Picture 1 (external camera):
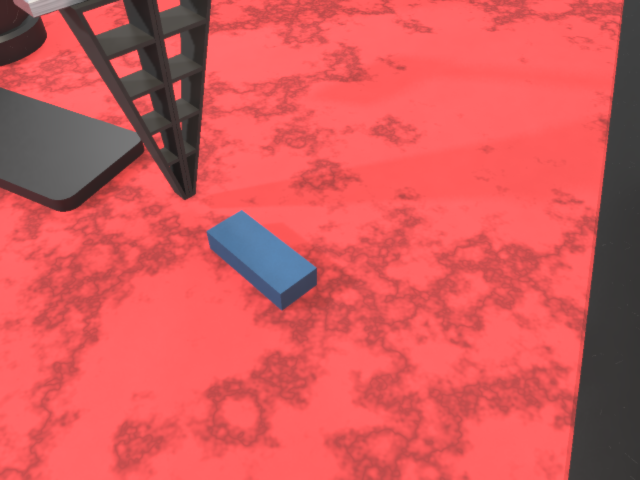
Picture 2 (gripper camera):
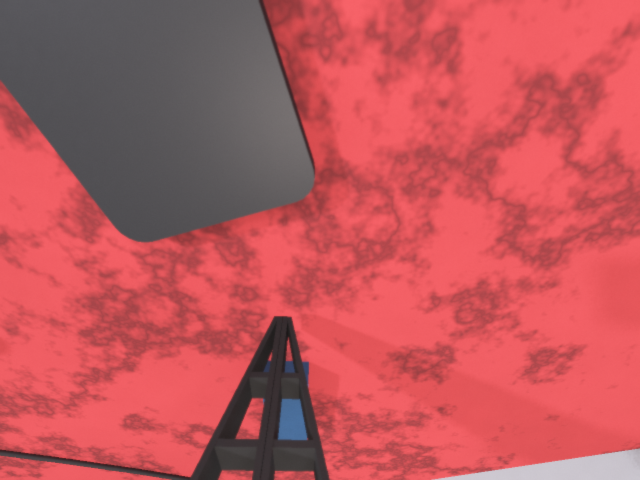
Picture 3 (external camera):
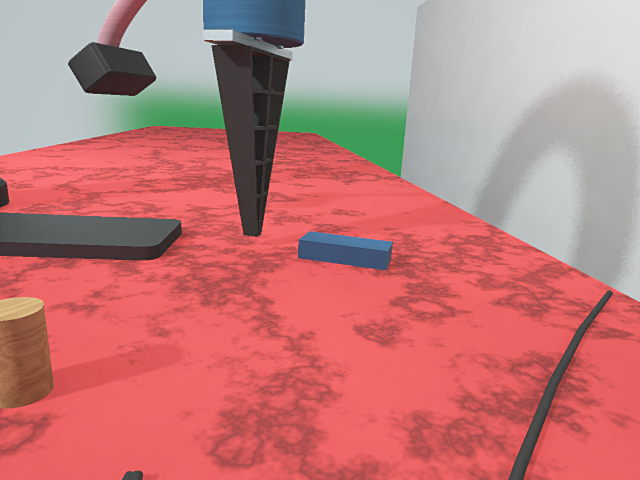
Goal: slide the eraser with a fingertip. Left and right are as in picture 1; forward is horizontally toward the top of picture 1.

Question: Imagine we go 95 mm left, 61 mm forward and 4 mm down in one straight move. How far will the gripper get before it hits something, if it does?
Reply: About 48 mm
